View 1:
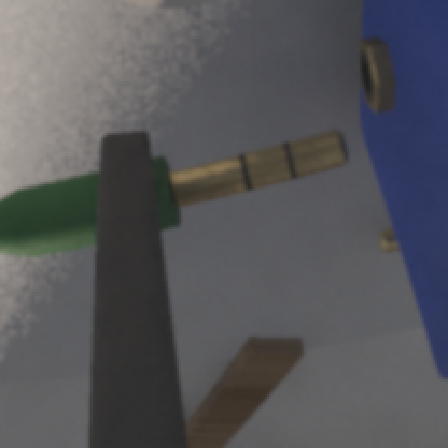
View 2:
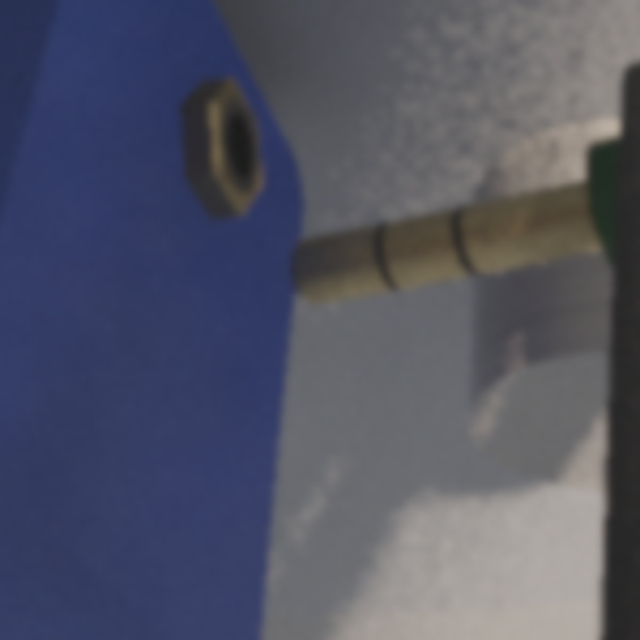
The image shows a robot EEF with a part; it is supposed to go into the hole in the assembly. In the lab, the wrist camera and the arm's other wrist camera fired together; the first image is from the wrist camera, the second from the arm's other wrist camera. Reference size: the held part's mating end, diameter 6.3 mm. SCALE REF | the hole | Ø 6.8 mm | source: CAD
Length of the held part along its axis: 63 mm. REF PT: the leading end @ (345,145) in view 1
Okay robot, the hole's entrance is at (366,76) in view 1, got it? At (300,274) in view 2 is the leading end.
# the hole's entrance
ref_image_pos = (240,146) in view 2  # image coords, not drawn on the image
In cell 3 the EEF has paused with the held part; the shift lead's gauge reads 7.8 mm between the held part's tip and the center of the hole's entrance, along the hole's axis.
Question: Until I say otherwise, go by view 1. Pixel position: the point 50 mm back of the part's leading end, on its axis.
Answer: (59,216)
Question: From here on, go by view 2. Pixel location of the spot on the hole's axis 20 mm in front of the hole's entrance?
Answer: (433,122)
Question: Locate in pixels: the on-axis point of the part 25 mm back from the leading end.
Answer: (555,222)
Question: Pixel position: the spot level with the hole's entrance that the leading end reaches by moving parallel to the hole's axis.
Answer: (222,281)
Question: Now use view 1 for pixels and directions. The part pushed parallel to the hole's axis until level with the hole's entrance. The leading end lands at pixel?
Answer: (390,137)
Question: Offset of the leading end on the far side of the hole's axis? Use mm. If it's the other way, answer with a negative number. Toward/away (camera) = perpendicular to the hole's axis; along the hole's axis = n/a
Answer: -11.1
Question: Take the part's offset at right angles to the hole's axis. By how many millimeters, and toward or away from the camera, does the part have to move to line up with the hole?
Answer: 11.1 mm away from the camera.
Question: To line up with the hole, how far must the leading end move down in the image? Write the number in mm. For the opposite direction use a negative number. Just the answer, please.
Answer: -11.2
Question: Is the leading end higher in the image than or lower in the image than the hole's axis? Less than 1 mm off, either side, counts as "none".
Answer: lower
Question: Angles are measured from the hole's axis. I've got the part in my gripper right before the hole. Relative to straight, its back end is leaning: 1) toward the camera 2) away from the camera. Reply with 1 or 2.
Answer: 2
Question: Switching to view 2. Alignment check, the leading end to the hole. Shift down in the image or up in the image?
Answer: up
